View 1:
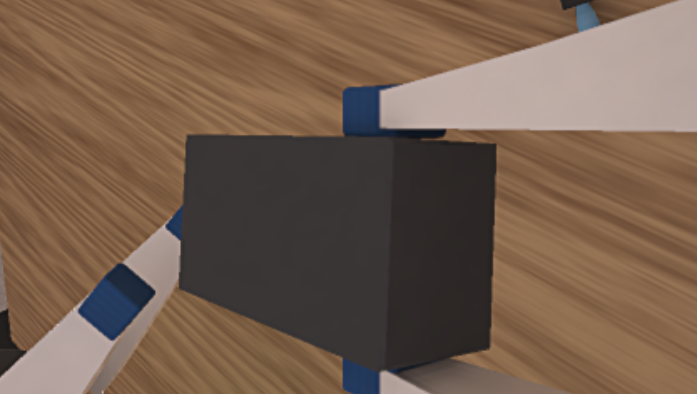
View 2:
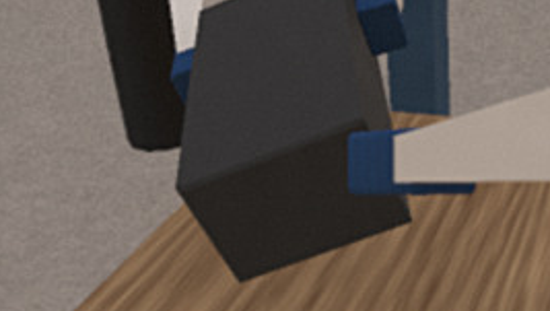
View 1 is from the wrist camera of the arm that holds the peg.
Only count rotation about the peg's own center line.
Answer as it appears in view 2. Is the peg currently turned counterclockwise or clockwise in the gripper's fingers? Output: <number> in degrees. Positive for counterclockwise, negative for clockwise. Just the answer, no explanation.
+3
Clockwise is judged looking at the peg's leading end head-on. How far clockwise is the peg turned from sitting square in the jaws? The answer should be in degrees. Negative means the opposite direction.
-3
